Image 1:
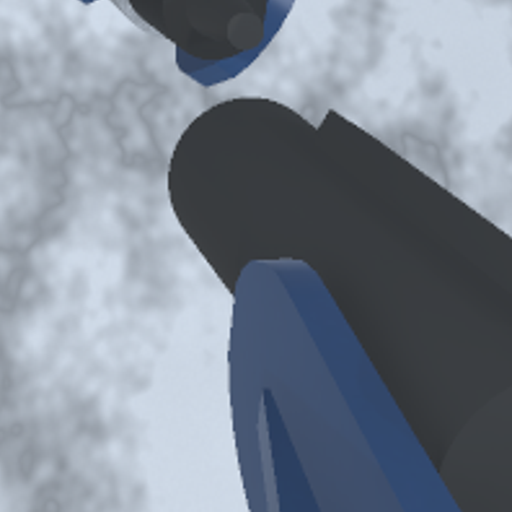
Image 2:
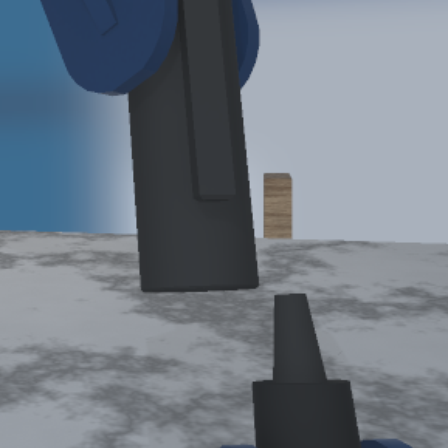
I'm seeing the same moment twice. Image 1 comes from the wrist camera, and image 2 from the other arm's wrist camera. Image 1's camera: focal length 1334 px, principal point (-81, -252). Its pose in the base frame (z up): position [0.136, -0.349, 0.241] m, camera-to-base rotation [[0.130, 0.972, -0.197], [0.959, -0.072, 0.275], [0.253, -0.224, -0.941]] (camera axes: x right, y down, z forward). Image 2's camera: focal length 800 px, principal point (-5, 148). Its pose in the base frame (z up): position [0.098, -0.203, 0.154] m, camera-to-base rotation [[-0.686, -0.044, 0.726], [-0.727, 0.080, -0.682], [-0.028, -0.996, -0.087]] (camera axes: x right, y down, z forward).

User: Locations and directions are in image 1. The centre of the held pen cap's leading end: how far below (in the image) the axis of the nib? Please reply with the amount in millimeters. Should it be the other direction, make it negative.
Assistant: 13.0

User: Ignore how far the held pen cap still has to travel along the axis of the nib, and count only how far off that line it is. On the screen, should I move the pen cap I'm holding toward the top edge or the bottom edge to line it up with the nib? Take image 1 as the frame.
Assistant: top
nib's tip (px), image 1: (245, 31)
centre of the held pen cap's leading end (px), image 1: (247, 177)
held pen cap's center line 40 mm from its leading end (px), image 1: (457, 397)
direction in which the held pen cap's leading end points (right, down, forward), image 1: [-0.08, -0.01, 1.00]
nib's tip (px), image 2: (289, 294)
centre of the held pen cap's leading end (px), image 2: (199, 290)
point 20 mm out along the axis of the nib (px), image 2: (270, 127)
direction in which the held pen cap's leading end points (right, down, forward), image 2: [0.03, 0.98, -0.21]
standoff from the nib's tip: 1.3 mm
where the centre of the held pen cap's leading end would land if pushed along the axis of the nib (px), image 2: (200, 300)
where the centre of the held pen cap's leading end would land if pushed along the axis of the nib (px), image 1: (242, 172)
